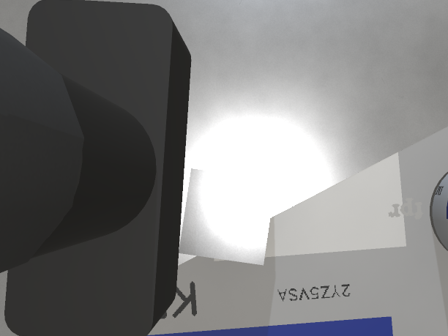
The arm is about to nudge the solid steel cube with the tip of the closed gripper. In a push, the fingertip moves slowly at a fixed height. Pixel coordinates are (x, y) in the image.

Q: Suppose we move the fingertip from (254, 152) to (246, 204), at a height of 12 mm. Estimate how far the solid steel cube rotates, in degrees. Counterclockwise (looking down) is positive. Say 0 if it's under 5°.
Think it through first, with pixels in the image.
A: In the image, it goes mostly down.
The center of mass is at (230, 214).
The push's line passes right of the center of mass.
Pushing down, right of the center of mass, turns it clockwise.
Answer: -14
